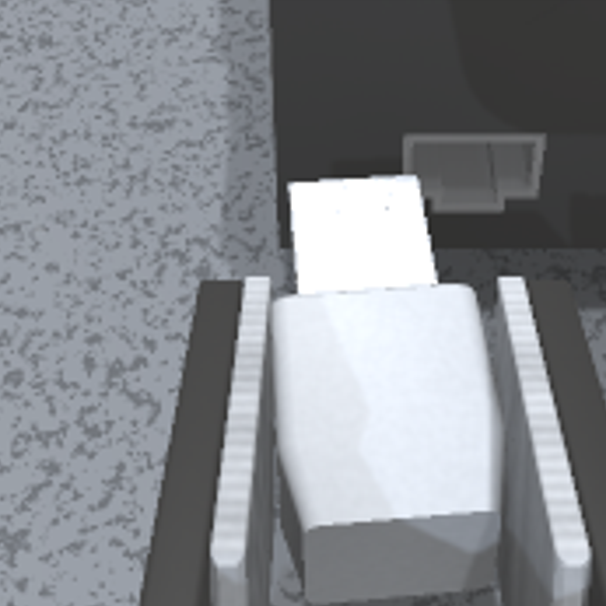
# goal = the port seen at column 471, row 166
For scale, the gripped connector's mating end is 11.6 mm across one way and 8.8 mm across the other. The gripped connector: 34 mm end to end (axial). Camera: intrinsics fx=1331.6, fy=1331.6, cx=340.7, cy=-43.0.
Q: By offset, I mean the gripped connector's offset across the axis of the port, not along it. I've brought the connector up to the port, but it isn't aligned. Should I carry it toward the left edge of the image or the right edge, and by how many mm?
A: The right edge, 11.6 mm
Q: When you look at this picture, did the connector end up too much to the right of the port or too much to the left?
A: left
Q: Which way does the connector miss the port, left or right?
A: left
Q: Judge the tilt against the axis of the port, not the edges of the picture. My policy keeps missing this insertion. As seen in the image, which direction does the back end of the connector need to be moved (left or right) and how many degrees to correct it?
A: Left, 5.0 degrees
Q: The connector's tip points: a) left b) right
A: a
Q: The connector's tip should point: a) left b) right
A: b
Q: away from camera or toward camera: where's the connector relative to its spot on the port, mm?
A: toward camera, 5.5 mm
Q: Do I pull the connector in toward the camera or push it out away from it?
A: Push it out away from the camera, 5.5 mm.
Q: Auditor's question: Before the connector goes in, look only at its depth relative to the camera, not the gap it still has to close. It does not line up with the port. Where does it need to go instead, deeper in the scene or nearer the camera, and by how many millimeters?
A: Deeper in the scene, 5.5 mm
